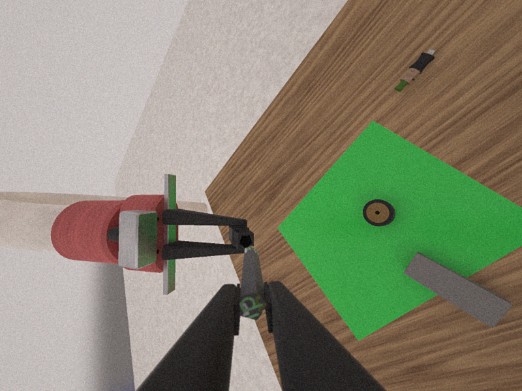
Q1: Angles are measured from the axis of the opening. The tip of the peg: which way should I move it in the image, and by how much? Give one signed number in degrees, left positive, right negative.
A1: 13.2°
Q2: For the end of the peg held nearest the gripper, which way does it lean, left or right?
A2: left
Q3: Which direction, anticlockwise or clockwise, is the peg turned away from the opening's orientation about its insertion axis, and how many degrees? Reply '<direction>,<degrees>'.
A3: anticlockwise,19.1
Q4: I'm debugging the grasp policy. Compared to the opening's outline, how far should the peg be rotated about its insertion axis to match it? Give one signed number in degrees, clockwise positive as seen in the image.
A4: 19.1°
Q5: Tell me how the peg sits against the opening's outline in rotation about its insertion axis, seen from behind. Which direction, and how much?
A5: Counterclockwise, 19.1 degrees
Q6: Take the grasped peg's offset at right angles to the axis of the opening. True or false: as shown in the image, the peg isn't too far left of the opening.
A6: False
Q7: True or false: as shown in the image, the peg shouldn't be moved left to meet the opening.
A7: True
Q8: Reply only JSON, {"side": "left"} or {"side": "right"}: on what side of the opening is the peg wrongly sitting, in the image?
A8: {"side": "left"}
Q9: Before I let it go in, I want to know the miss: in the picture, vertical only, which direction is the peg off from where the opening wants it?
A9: Down
